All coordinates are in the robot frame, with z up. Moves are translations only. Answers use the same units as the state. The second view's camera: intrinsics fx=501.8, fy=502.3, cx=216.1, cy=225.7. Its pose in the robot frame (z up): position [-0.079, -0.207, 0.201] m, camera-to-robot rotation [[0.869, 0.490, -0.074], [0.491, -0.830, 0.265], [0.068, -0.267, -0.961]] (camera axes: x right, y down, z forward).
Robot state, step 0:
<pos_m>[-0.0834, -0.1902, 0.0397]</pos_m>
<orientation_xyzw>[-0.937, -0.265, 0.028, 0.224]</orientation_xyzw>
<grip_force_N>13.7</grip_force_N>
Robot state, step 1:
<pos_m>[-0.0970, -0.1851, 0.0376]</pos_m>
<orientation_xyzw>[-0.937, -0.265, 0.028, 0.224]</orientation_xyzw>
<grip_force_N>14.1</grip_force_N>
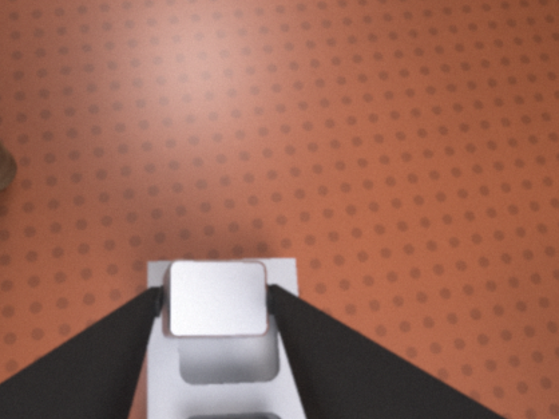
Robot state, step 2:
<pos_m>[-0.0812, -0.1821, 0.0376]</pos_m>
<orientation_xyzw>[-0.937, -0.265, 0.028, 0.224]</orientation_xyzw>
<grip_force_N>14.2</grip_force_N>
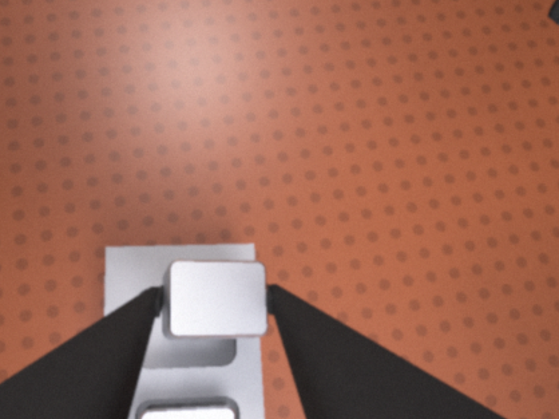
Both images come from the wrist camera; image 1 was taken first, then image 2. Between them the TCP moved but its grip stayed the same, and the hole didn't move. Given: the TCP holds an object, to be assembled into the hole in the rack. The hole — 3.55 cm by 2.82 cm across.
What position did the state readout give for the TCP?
[-0.0812, -0.1821, 0.0376]
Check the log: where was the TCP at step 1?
[-0.0970, -0.1851, 0.0376]
